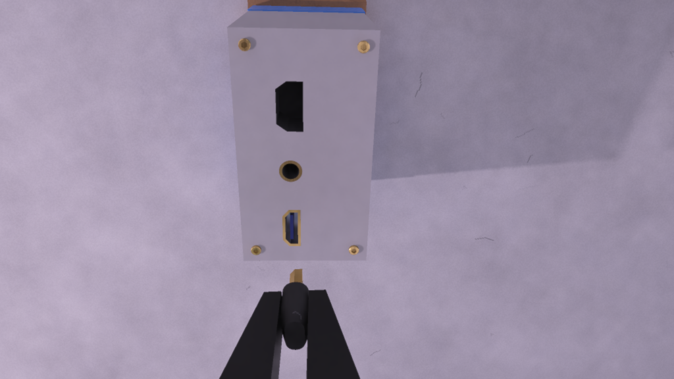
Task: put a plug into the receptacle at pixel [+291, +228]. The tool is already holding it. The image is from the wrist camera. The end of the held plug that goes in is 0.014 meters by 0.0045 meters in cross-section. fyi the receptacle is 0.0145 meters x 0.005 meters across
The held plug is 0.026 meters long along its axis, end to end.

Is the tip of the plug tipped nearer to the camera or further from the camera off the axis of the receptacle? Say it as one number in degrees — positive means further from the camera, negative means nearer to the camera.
+0.1

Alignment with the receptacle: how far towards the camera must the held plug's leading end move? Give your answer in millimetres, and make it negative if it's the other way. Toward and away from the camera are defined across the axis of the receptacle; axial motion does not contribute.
+8

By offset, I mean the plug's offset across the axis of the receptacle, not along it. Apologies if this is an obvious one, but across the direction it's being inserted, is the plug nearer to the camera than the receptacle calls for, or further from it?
further

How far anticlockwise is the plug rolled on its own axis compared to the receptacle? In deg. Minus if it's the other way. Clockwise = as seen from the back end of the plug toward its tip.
+2.4
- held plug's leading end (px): [297, 284]
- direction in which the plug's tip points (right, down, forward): [-0.05, -0.43, 0.90]
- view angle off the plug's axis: 36.8°

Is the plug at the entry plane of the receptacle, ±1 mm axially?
no
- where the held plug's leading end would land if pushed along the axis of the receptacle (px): [299, 246]
